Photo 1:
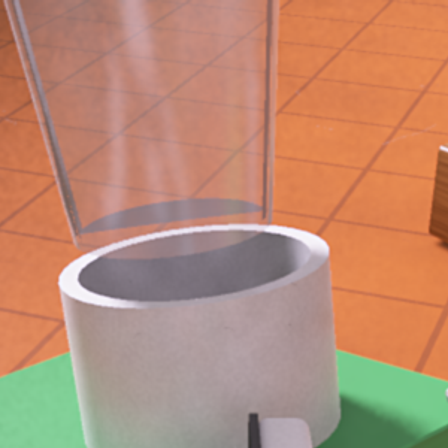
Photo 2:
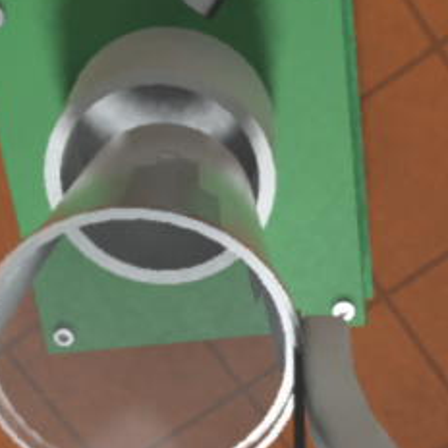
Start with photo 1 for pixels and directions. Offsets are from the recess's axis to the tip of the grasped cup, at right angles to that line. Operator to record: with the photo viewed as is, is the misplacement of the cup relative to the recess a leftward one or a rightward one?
Leftward

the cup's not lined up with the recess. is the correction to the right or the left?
to the right

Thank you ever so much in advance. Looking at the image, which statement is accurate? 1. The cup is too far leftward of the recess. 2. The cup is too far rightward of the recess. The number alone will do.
1

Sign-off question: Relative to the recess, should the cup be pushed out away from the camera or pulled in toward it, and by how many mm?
In toward the camera, 1.3 mm

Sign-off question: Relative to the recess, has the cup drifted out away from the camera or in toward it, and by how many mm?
Out away from the camera, 1.3 mm

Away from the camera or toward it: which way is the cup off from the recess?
away
